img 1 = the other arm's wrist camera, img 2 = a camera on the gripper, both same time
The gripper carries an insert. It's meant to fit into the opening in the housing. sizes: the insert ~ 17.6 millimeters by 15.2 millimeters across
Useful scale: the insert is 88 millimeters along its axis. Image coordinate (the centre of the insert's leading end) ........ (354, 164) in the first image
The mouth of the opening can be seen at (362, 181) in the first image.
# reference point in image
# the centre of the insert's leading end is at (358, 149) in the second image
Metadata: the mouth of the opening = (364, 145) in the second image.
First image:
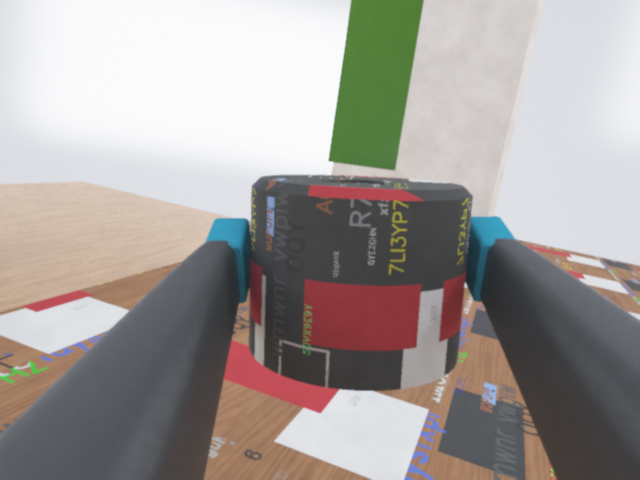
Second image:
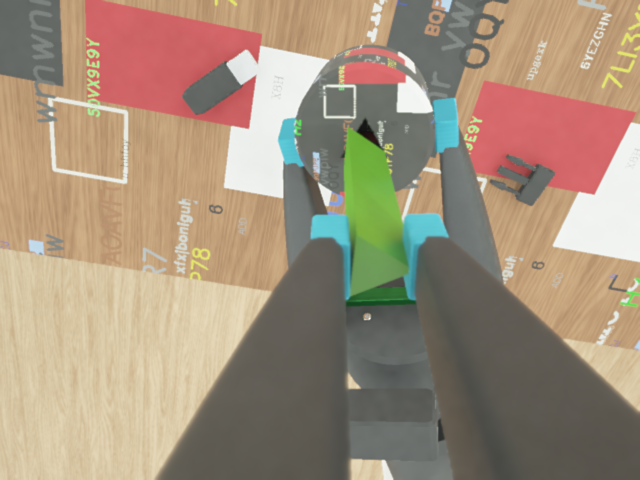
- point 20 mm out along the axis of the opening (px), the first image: (366, 99)
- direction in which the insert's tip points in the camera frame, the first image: [-0.14, 0.97, 0.18]
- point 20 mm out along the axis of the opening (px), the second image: (361, 163)
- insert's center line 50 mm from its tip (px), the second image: (365, 202)
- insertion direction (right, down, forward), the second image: [0.13, -0.48, 0.87]
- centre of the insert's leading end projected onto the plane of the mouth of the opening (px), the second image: (359, 146)
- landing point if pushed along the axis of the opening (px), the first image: (354, 181)

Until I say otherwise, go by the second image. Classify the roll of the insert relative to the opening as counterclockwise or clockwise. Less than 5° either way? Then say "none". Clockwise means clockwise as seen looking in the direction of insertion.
counterclockwise

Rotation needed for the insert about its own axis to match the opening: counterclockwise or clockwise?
clockwise

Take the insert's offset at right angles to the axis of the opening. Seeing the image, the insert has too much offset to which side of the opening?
The left

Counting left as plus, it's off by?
2.0 mm

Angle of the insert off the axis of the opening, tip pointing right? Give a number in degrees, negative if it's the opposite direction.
-6

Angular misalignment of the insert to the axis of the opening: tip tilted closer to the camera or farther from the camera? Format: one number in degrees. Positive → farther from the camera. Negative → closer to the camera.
1

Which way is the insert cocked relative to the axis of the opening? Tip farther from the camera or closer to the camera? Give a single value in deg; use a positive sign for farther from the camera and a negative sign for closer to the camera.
1

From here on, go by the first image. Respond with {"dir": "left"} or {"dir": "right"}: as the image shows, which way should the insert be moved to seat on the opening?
{"dir": "right"}

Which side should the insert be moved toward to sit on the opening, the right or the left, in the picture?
right
